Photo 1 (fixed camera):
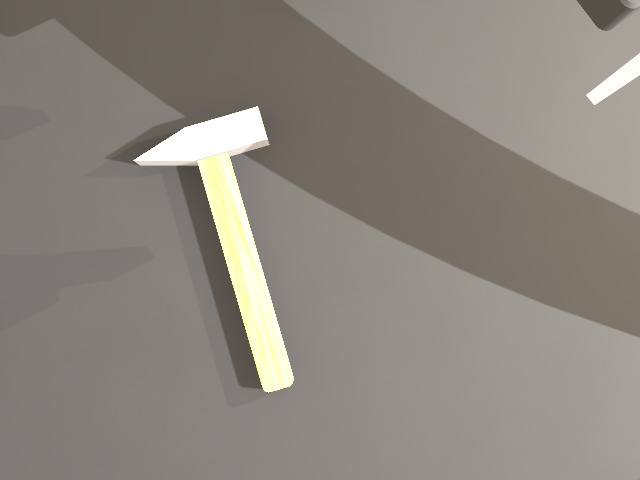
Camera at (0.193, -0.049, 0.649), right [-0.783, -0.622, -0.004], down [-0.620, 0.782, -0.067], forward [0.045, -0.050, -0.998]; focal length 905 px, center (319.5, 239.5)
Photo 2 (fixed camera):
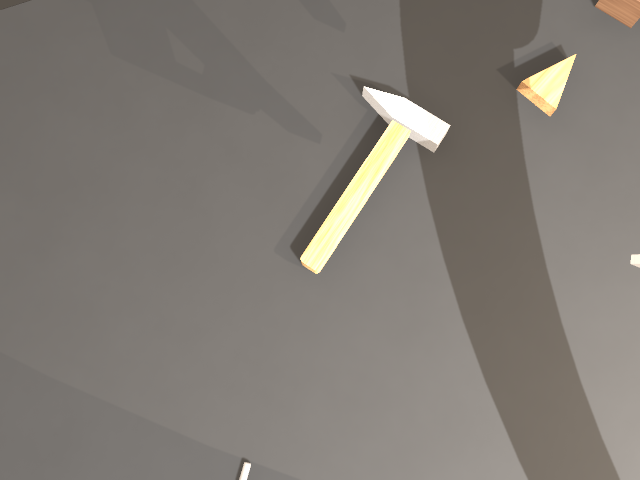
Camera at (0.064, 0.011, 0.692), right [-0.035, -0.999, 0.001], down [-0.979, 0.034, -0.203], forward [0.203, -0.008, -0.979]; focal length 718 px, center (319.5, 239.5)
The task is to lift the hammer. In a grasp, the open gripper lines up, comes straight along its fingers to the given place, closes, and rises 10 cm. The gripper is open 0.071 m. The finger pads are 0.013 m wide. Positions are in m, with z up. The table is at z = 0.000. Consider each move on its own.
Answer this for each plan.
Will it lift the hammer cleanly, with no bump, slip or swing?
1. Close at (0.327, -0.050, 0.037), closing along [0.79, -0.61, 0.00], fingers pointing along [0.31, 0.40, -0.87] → No.
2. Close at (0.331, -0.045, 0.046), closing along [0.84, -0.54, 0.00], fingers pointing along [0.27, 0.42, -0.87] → No.
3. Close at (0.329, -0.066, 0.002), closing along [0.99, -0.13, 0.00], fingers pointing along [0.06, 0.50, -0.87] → No.
